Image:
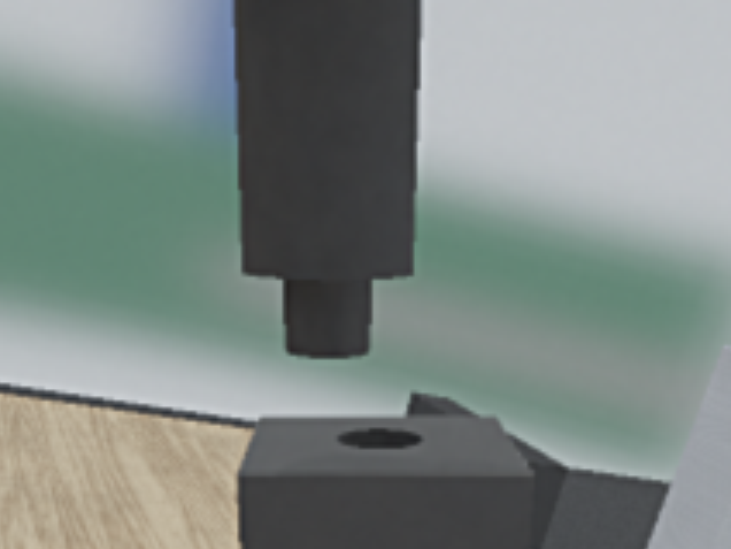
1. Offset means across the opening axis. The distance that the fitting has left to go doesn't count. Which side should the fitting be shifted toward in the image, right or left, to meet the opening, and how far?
Right, 5.0 mm
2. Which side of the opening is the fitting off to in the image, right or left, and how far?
Left, 5.0 mm
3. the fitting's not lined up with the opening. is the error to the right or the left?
to the left
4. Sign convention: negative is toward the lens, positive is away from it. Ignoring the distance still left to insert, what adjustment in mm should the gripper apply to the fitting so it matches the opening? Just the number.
8.6
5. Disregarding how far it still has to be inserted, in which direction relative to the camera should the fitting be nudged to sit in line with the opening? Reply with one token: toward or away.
away
